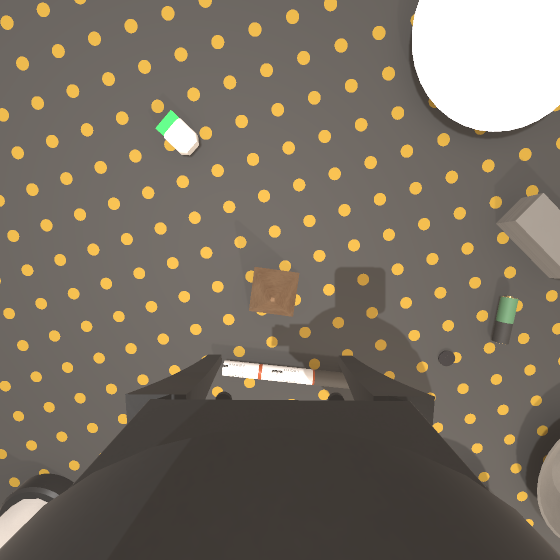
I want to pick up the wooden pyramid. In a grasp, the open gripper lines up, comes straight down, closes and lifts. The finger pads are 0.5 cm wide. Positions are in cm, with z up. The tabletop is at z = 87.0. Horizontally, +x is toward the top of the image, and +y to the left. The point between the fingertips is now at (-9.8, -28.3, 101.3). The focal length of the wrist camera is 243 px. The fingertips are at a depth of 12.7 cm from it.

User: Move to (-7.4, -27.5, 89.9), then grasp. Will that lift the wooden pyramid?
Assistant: No.

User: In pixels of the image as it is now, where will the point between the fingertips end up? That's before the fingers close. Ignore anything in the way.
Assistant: (272, 285)

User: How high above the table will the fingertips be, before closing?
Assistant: 2.9 cm
